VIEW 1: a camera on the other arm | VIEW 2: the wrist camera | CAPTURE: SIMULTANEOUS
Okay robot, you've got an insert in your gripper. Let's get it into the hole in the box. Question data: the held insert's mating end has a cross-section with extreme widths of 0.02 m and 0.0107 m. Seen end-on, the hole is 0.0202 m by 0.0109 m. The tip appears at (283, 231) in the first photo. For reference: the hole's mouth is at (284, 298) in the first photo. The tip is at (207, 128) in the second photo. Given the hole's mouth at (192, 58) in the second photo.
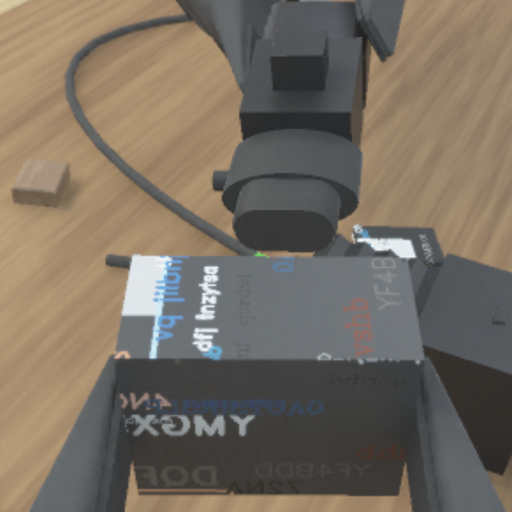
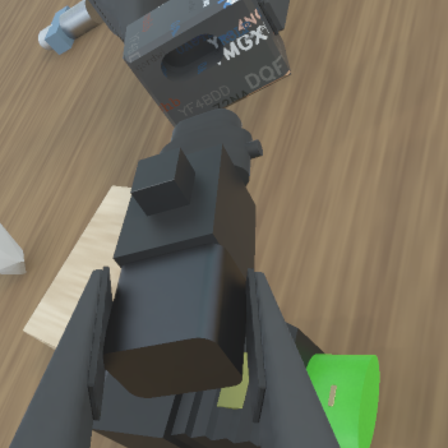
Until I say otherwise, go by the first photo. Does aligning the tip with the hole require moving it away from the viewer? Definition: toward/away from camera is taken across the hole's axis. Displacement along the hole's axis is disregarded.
No
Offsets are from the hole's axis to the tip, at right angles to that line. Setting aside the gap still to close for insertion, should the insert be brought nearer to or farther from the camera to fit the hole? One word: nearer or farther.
nearer
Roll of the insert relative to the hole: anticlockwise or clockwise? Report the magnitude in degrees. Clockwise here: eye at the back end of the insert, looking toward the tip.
5° clockwise
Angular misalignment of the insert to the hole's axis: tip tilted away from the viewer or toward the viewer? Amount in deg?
1° away
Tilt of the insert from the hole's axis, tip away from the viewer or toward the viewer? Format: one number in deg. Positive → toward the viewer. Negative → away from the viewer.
-1
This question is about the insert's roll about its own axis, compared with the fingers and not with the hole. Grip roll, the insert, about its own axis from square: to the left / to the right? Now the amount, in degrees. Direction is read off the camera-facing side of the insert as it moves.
27° right
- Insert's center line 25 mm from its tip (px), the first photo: (298, 154)
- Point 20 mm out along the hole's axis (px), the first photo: (283, 221)
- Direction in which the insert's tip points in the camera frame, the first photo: [-0.12, 0.71, -0.69]
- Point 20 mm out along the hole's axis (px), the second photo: (193, 95)
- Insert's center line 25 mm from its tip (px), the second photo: (197, 190)
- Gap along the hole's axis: 26.5 mm
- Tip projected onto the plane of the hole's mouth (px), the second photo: (204, 78)
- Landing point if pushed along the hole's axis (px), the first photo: (284, 332)
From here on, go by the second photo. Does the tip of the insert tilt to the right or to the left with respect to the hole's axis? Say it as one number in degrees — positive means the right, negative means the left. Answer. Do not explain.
7
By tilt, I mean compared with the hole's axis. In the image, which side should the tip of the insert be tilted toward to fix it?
Left
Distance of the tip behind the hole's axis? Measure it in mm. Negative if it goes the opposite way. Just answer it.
6.7
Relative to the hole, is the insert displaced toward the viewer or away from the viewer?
Away from the viewer
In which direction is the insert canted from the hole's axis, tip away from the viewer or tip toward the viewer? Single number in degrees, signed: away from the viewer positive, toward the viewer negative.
-2
